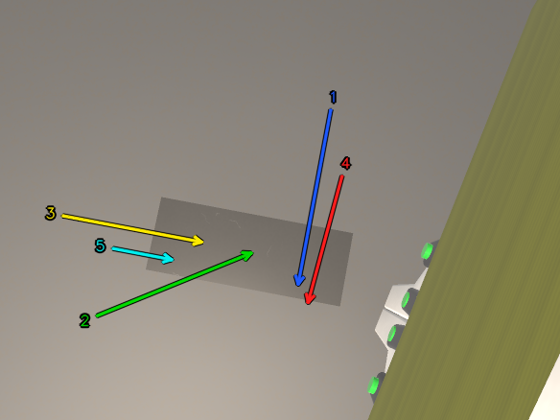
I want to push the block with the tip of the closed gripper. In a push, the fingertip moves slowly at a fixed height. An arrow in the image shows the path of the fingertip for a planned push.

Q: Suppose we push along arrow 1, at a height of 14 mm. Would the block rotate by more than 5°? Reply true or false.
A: true
